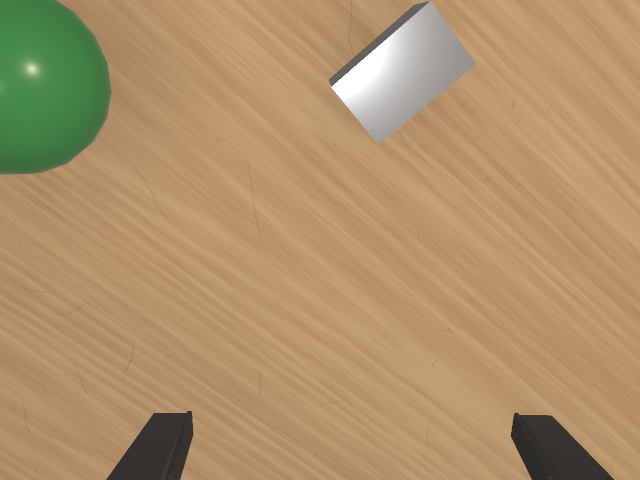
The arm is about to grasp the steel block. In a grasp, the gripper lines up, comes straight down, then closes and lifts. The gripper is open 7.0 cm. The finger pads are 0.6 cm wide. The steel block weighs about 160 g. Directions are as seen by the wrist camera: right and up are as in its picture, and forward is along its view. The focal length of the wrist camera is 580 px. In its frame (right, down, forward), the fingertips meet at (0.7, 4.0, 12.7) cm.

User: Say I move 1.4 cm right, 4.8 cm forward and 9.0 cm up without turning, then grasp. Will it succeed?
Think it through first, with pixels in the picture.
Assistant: Open fingertips: (272, 73) and (503, 77)
Their height above the table: 1.4 cm
Way in: clear.
The fingers overlap it by 1.3 cm from their tips.
Width at the pads: 3.8 cm
Once gripped, the pads press on it about 10° from head-on.
Weight: about 160 g
Center of mass: (396, 72), 0.2 cm horizontally from the middle of where it's gripped
The pads can hold that.
Answer: Yes
